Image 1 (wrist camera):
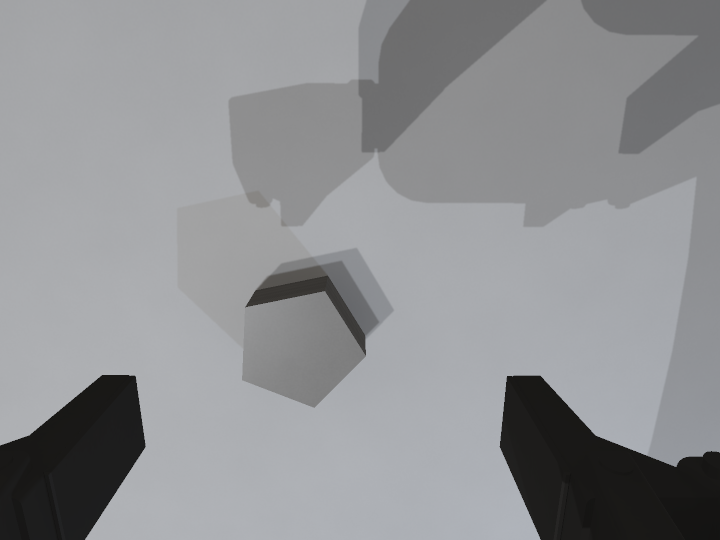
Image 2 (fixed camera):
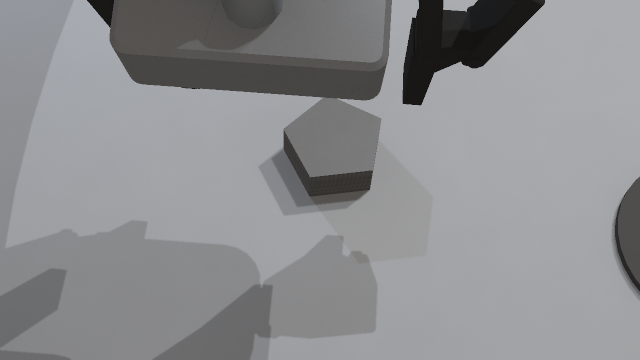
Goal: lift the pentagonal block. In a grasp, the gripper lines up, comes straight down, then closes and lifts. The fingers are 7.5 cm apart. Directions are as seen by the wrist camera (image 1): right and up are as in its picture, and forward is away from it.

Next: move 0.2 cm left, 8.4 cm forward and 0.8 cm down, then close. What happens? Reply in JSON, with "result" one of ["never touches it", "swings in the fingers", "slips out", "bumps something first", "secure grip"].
{"result": "secure grip"}

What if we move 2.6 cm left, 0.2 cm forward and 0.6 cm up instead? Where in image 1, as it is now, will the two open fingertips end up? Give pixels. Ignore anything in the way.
[21, 379] and [375, 380]

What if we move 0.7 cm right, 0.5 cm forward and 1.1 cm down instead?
[182, 455] and [525, 455]

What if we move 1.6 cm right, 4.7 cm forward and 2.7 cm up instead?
[263, 278] and [510, 279]

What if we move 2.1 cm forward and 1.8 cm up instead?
[179, 315] and [478, 316]

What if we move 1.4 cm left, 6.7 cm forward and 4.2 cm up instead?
[188, 232] and [405, 233]

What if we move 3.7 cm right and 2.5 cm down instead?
[318, 532] and [678, 532]

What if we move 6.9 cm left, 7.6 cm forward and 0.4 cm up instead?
[45, 339] and [252, 339]

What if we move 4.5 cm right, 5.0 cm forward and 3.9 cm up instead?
[359, 237] and [600, 238]
